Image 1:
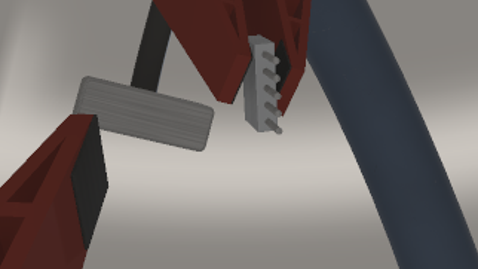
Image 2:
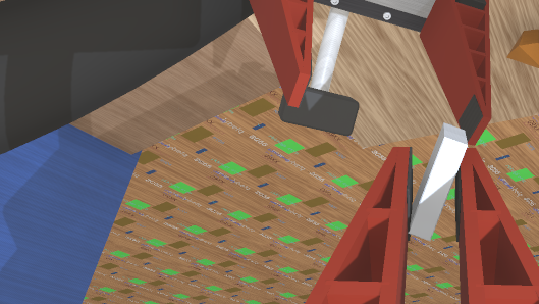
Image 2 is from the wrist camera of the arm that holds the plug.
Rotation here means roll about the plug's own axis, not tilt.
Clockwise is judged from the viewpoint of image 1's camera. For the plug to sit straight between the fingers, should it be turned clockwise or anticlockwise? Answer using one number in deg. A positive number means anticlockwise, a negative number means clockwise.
-20
